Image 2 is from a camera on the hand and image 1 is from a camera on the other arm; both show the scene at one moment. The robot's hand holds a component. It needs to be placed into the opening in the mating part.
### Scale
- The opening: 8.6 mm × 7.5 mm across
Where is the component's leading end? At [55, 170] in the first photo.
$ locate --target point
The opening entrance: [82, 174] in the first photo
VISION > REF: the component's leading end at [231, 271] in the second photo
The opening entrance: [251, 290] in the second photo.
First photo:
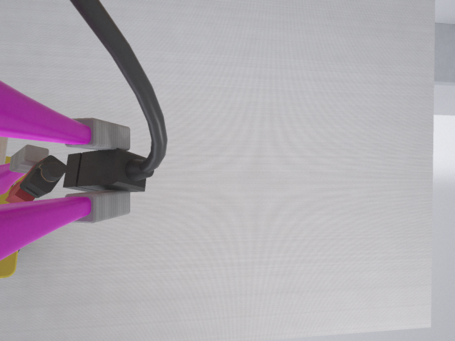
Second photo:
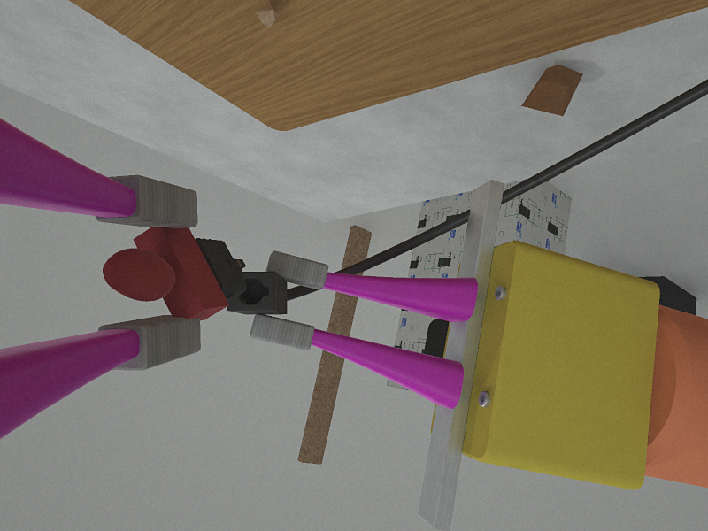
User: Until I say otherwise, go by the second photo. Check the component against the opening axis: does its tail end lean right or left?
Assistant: Left
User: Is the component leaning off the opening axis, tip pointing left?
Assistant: No
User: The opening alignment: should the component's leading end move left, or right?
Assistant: Right
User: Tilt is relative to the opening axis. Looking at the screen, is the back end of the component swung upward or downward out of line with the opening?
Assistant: downward
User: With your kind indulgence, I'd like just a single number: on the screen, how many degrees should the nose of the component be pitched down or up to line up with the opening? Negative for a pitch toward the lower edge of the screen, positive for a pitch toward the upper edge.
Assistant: -8°
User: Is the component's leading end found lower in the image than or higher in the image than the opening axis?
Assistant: Higher
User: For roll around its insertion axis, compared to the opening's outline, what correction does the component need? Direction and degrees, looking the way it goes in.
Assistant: Clockwise 28°
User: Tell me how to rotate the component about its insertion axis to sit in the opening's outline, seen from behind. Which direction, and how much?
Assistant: Clockwise, 28 degrees
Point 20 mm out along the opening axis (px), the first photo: [47, 178]
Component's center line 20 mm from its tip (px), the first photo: [34, 182]
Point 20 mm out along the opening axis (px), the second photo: [232, 282]
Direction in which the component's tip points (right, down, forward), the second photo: [0.21, 0.00, 0.98]
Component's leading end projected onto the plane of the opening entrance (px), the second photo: [247, 280]
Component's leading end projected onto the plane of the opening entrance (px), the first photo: [86, 166]
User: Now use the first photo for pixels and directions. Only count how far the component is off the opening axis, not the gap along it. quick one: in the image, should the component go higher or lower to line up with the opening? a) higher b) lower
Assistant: b
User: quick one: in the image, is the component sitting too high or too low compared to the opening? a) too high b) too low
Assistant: a
